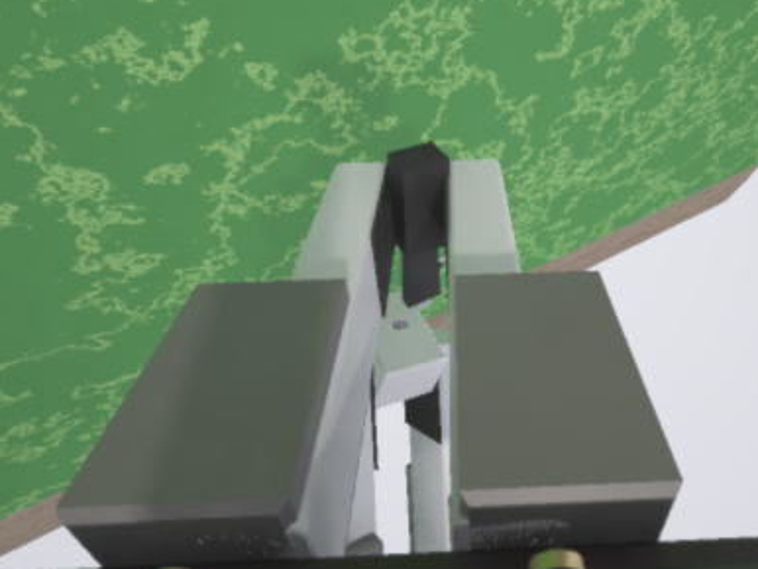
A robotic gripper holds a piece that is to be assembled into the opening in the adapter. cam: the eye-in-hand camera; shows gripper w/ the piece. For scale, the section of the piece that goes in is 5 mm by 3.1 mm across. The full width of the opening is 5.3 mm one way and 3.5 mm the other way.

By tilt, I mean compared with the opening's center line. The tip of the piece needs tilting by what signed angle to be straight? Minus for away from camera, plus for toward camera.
+10°

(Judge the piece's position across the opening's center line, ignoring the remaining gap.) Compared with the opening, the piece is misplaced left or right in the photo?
Right

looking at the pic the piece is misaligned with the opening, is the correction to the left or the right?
to the left

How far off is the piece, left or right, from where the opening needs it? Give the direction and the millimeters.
3.9 mm right

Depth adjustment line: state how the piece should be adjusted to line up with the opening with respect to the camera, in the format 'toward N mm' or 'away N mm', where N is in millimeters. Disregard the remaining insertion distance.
away 1.6 mm

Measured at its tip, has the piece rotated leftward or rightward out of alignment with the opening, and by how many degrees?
Rightward, 16°

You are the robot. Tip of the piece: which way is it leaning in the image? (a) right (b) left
a

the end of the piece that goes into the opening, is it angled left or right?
right
